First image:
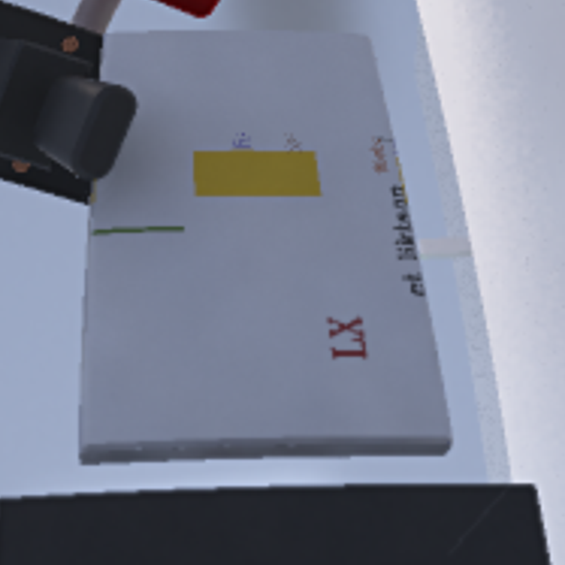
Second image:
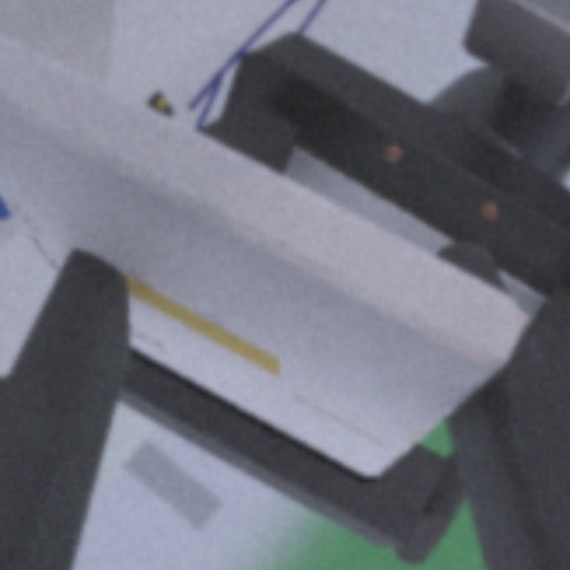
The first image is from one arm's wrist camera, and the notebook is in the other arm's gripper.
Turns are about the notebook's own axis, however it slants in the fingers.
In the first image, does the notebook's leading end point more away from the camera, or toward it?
toward
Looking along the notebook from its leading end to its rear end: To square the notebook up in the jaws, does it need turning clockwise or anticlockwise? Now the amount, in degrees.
clockwise, 29°
